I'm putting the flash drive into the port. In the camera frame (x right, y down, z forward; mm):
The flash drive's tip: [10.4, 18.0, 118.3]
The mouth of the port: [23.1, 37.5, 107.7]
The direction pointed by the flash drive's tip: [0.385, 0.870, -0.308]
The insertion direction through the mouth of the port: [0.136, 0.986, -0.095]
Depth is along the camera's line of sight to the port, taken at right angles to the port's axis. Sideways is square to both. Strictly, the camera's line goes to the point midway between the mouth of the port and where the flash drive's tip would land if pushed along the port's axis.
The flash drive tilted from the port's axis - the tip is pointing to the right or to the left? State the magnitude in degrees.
right, 17°
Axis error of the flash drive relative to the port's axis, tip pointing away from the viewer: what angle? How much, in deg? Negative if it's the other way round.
-11
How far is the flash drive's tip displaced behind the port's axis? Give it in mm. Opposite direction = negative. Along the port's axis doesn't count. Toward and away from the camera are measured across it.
7.3
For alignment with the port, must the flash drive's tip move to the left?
no
